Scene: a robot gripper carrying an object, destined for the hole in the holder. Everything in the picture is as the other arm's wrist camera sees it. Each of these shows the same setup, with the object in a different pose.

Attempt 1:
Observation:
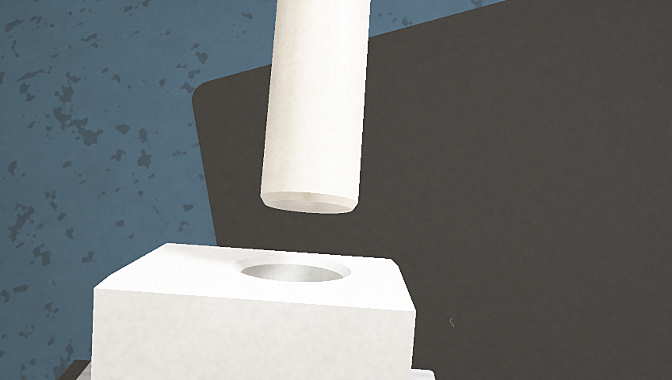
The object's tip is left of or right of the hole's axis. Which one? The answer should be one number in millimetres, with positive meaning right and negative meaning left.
1.6
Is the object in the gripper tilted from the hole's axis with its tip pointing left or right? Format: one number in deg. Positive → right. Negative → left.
-1
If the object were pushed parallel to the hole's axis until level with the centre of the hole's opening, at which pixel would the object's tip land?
[304, 266]

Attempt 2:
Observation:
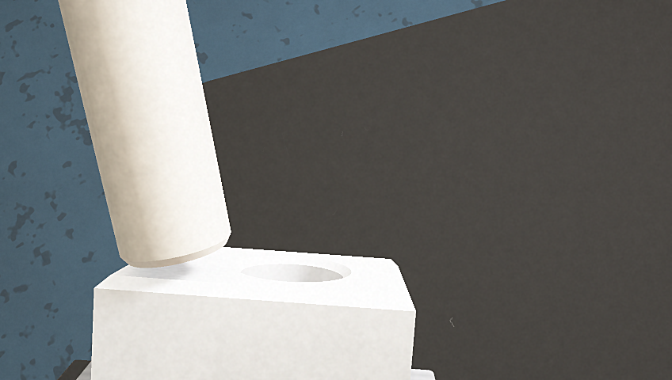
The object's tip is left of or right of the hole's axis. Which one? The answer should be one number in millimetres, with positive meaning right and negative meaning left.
-14.5
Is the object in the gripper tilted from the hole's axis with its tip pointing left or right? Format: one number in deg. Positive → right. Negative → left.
13
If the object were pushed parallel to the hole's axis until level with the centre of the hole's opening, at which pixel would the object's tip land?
[177, 272]

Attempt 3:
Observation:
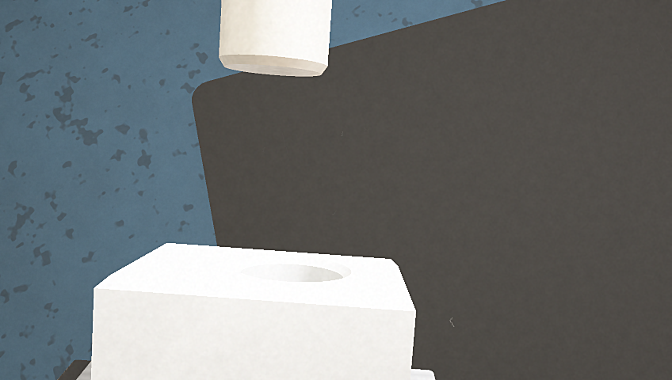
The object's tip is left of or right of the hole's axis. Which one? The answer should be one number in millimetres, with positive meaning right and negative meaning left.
-4.0
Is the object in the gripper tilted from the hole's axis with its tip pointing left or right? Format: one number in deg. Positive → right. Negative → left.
0
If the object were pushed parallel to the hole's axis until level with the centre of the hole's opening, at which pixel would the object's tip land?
[261, 273]

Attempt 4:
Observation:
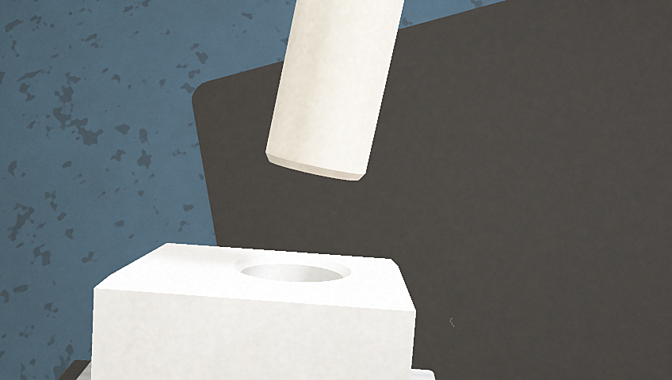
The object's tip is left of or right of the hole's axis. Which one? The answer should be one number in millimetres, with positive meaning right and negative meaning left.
2.0
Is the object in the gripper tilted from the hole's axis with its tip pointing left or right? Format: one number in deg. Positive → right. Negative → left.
-8
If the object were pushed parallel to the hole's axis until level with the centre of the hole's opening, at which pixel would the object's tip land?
[307, 270]

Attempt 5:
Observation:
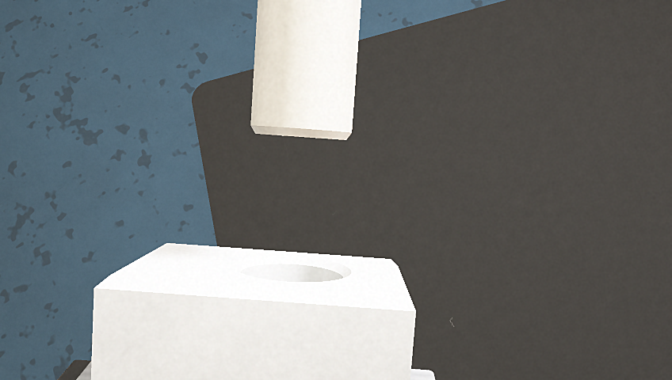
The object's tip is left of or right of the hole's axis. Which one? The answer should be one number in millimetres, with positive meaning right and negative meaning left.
0.0
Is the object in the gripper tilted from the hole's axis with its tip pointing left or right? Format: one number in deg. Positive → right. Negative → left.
0
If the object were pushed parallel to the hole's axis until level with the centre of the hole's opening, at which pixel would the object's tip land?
[292, 267]

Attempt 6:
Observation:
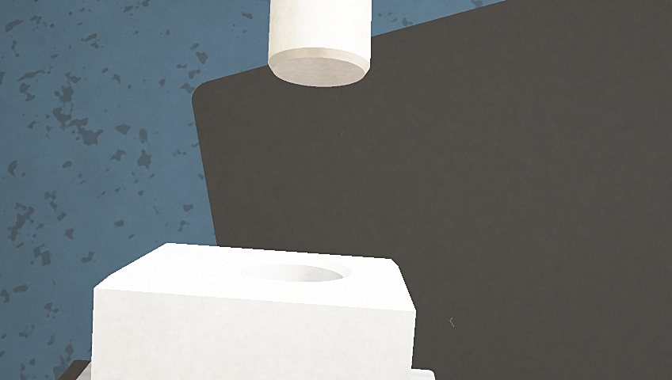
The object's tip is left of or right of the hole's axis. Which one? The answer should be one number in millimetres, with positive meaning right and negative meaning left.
1.8
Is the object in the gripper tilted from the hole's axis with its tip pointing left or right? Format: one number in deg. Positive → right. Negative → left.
2
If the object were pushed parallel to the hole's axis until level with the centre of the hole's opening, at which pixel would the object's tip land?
[305, 269]
